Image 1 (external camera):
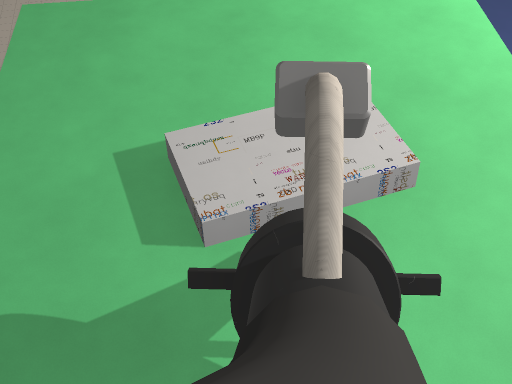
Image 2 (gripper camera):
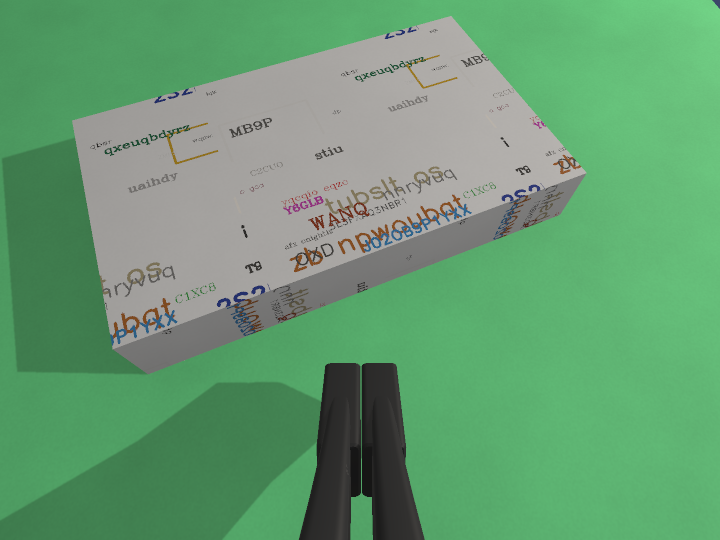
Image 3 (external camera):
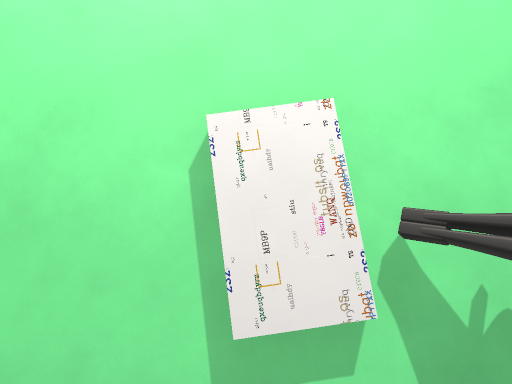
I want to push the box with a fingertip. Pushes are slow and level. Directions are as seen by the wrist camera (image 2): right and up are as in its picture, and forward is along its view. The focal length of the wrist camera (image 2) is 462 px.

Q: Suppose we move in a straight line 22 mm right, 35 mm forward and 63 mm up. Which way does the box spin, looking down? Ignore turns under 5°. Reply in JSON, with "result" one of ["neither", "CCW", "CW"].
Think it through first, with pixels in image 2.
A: The push goes from [360, 386] to [426, 170].
In image 2, it goes mostly up.
The center of mass is at [321, 168]. Projected to the push's height, it's at [321, 163].
The push's line passes right of the center of mass.
Pushing up, right of the center of mass, turns it counterclockwise.
Answer: {"result": "CCW"}

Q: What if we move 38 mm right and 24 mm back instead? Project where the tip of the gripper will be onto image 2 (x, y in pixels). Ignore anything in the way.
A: [545, 415]

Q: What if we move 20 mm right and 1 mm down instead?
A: [439, 391]
